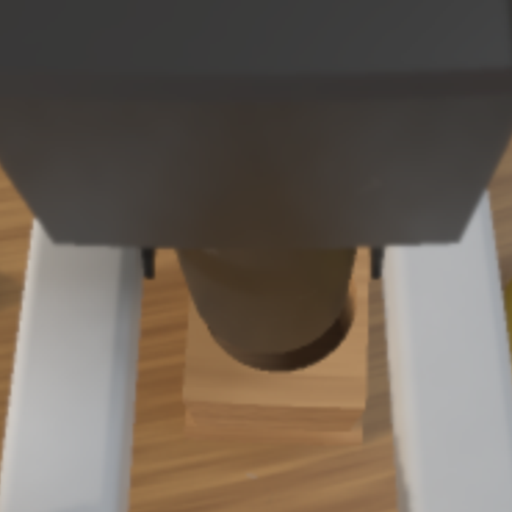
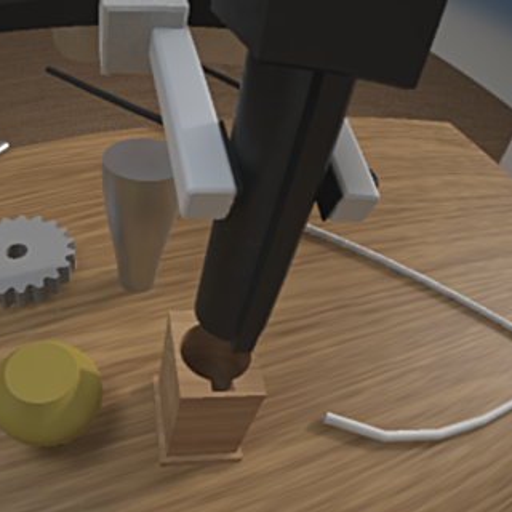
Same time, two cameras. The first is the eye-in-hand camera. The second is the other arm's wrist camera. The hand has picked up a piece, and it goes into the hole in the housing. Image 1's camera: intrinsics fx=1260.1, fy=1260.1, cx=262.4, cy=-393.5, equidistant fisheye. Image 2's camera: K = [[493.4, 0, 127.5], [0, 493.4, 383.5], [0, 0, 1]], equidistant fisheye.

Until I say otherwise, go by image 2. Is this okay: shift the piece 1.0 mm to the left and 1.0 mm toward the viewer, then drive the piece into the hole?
No. Turn the piece 3° clockwise, as seen from its top. Then make that move, and slide it straight in.
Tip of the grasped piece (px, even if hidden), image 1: (269, 279)
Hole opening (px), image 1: (279, 298)
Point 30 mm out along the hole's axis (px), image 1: (280, 249)
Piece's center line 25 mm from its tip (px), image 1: (266, 229)
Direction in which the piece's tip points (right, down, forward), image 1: [0.02, 0.68, 0.73]
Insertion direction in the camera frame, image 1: [0.01, 0.68, 0.74]
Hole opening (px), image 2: (215, 350)
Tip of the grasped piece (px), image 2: (230, 313)
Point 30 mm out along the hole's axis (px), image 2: (237, 275)
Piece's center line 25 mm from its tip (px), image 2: (253, 241)
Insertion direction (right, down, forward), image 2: [-0.03, 0.54, 0.84]
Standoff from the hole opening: 15.5 mm
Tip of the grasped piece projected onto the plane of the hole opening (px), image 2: (220, 349)
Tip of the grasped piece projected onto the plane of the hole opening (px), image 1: (269, 302)

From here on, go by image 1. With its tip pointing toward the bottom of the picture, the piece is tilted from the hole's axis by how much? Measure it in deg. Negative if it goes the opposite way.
0
